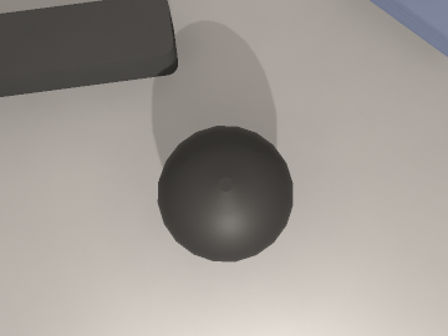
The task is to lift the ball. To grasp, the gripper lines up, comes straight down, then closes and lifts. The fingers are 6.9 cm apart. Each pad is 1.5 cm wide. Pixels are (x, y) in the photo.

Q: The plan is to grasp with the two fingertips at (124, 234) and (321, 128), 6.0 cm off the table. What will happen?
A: The fingers miss it, and close on air.
